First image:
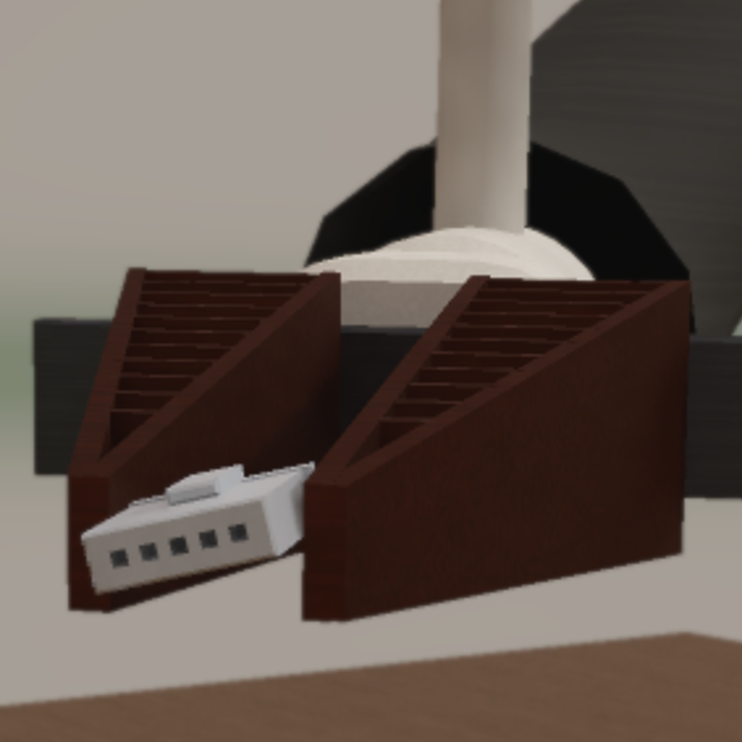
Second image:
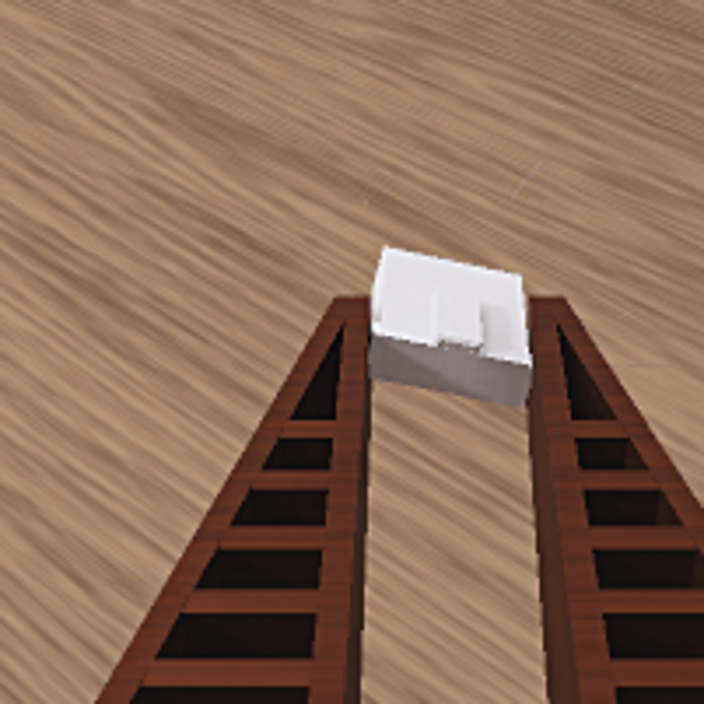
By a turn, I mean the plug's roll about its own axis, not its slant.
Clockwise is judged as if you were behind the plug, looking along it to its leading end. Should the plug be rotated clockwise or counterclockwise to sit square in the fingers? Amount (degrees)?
counterclockwise, 14°
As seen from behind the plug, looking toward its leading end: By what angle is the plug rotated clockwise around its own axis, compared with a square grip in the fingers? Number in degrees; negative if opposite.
14
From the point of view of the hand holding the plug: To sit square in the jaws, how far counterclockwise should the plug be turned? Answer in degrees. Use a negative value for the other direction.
14
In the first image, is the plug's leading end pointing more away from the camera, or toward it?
toward
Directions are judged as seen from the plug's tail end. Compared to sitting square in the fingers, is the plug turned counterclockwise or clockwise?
clockwise
